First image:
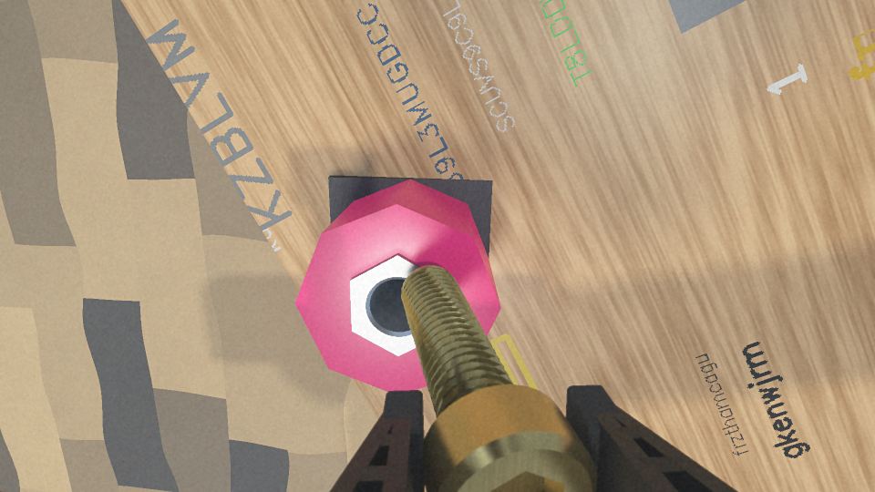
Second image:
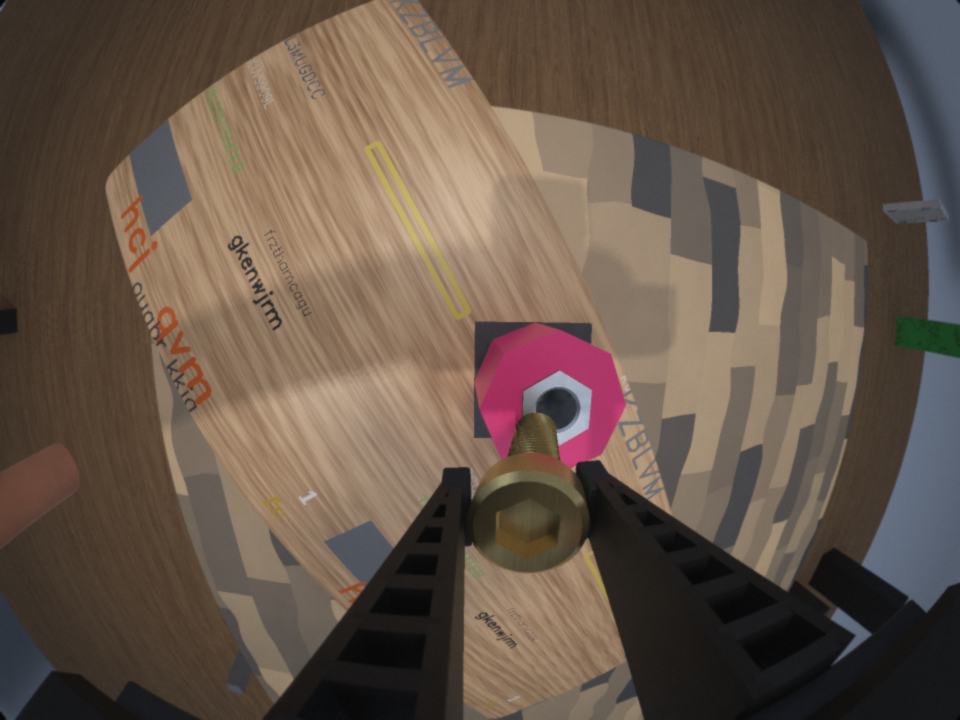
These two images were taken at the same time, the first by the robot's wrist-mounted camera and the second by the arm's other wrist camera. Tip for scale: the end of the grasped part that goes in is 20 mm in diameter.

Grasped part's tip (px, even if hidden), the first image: [428, 290]
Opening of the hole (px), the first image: [397, 307]
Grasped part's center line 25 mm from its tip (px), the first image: [443, 325]
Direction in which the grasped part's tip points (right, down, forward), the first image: [-0.20, -0.35, 0.92]
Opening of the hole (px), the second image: [557, 410]
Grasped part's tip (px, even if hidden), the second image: [535, 431]
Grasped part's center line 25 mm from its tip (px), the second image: [534, 448]
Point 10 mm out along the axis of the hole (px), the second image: [562, 416]
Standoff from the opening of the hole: 5 mm
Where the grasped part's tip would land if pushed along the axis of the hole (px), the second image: [533, 428]
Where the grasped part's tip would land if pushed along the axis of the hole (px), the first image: [429, 285]
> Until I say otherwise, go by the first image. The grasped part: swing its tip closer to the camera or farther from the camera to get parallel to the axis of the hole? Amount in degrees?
2° farther
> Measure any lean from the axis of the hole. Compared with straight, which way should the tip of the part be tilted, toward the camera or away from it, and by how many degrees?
Away from the camera, 2°
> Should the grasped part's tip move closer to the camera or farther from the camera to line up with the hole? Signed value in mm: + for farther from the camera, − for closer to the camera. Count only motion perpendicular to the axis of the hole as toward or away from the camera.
+11
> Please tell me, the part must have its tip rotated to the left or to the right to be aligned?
To the right.
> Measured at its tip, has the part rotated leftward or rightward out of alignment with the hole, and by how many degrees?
Leftward, 13°
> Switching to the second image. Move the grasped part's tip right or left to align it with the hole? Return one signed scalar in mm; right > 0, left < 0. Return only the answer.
+11
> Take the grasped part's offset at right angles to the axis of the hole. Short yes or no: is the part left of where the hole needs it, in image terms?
Yes
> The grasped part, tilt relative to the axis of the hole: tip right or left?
Right
